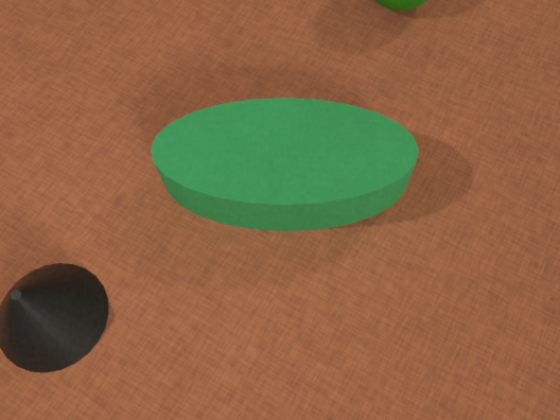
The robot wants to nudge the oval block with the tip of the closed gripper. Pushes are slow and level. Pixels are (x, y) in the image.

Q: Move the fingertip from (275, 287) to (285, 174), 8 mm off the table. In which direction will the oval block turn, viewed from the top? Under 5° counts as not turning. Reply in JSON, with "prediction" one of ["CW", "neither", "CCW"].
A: {"prediction": "neither"}
